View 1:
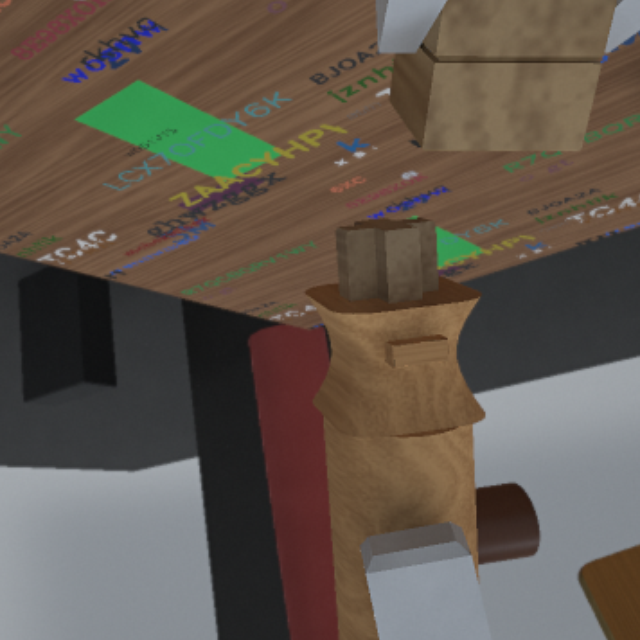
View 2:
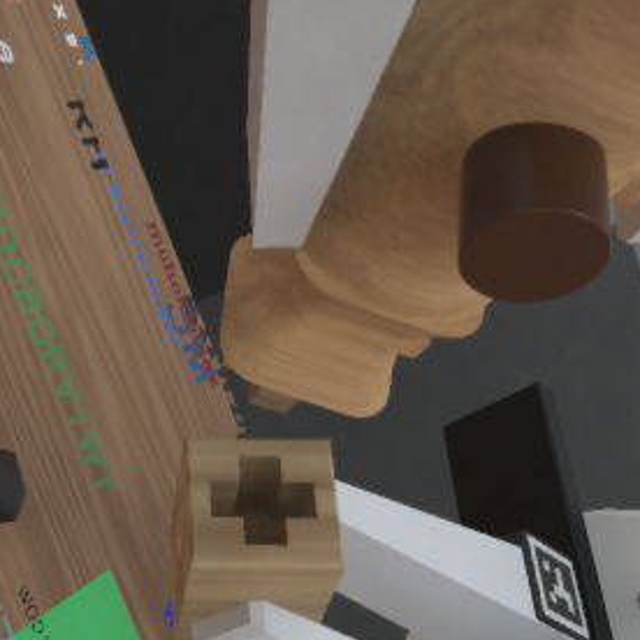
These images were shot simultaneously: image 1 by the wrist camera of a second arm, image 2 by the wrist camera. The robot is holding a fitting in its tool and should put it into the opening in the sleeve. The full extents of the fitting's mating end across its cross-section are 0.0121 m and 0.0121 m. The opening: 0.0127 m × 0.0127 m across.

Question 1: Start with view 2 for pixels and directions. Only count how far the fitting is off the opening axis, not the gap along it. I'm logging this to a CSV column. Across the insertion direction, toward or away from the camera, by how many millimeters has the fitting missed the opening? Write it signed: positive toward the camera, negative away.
-9.1
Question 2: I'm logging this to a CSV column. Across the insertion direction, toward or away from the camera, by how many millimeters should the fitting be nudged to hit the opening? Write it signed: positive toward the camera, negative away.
9.1
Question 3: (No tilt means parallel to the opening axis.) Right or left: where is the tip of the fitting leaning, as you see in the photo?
left
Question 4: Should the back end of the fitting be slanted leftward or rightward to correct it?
It should be slanted leftward.
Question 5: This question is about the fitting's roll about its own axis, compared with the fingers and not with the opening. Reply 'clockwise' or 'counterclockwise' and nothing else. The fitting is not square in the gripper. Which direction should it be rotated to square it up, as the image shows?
counterclockwise
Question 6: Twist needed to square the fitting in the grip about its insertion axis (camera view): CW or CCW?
CCW
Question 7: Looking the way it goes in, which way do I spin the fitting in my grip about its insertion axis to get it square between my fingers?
Counterclockwise
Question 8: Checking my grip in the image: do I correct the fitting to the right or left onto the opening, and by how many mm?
Right, 3.3 mm
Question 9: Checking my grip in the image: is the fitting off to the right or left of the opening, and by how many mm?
Left, 3.3 mm
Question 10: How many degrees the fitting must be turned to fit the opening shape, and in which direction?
8° counterclockwise
